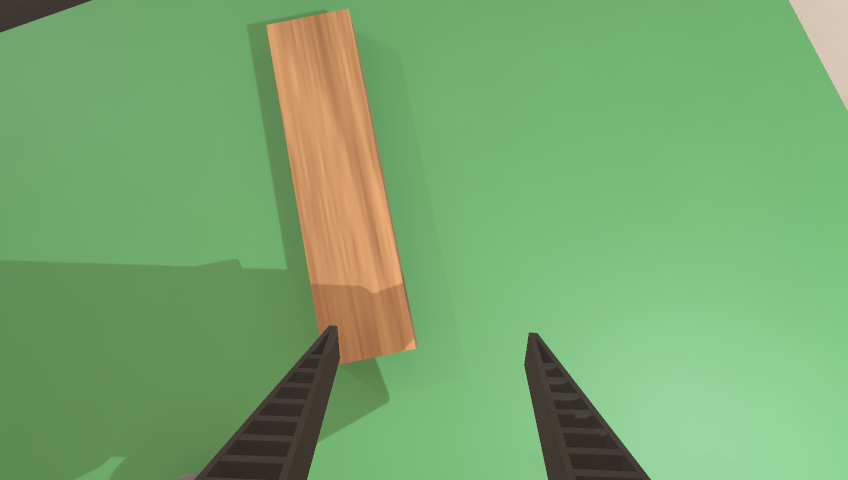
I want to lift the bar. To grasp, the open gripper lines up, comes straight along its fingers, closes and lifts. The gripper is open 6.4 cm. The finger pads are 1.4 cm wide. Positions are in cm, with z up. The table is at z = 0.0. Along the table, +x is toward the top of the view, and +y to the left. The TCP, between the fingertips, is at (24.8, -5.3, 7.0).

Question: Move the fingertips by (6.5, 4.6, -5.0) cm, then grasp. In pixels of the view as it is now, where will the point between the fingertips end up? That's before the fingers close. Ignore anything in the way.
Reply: (332, 193)

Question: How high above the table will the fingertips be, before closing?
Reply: 2.0 cm

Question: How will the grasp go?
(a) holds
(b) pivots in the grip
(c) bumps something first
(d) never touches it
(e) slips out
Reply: a
